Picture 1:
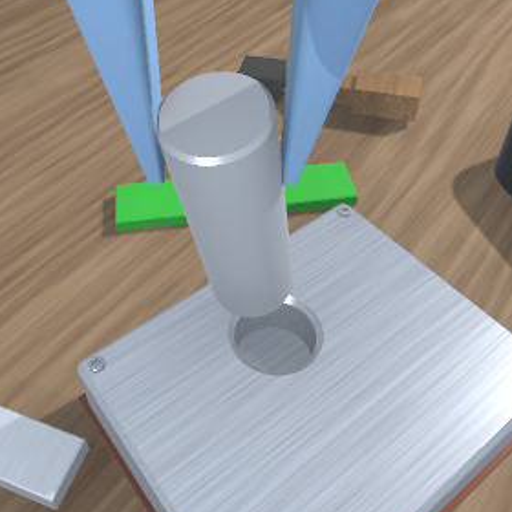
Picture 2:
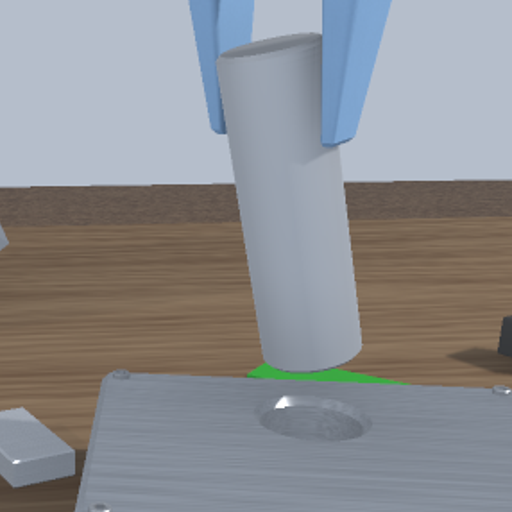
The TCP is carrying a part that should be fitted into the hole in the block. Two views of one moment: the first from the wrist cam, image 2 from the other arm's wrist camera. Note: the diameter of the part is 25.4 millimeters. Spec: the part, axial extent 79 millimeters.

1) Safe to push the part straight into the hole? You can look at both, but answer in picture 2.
No. Tilt the part's top 12 degrees right and 7 degrees farther from the camera, pivoting on its tip. Move the part 1 mm right and 12 mm closer to the camera. Then slide it straight in.
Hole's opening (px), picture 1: [275, 332]
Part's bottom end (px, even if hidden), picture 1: [252, 280]
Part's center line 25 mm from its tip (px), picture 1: [243, 240]
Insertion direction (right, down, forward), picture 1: [0.02, 0.73, 0.69]
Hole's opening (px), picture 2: [311, 417]
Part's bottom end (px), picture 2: [312, 353]
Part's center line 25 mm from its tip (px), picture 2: [300, 264]
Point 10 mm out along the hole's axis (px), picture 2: [315, 380]
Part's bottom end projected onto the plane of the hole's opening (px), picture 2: [307, 399]
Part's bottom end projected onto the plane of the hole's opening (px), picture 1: [251, 304]
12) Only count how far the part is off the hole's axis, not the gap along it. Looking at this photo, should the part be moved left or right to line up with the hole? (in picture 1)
It should be moved right.
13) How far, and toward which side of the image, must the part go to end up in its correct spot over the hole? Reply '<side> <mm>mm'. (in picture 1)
right 8mm
